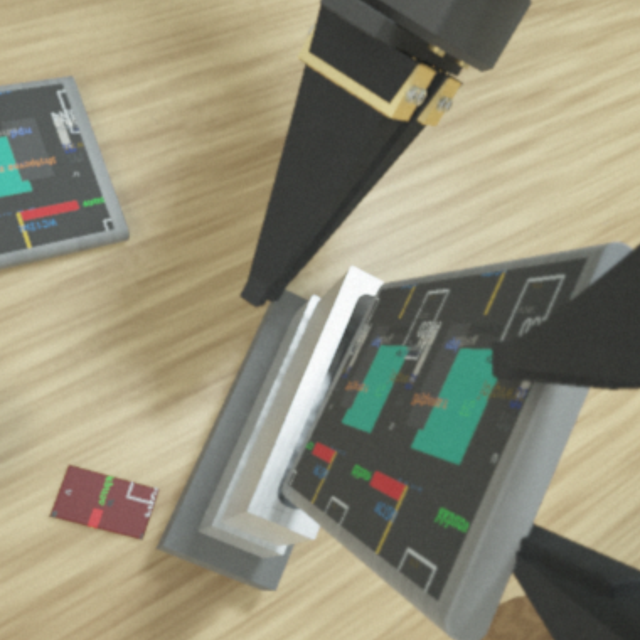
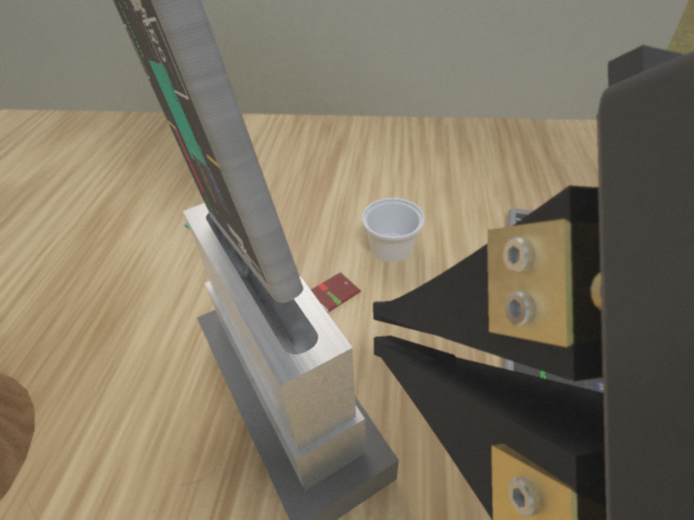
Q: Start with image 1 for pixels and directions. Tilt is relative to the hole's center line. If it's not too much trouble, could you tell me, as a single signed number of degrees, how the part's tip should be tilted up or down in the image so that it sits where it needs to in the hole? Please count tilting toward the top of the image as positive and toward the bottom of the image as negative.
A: -15°
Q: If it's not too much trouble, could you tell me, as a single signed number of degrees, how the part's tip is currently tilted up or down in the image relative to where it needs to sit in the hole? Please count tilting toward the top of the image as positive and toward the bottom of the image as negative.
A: +15°
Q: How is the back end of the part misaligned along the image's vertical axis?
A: Tilted down
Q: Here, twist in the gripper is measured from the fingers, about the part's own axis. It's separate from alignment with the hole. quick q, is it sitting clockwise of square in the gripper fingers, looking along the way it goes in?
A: yes
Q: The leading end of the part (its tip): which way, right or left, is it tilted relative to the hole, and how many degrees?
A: Right, 2°
